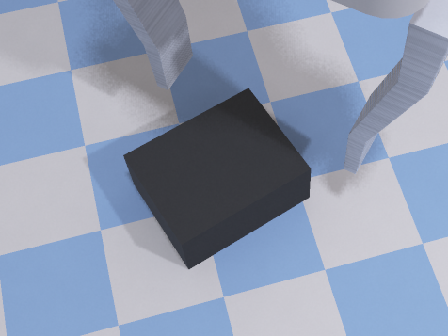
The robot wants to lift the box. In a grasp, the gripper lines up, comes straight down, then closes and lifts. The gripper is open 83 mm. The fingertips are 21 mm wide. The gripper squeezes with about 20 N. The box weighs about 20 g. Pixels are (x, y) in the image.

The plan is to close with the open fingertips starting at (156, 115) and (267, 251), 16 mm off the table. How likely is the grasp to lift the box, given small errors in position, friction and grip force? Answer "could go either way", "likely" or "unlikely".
likely
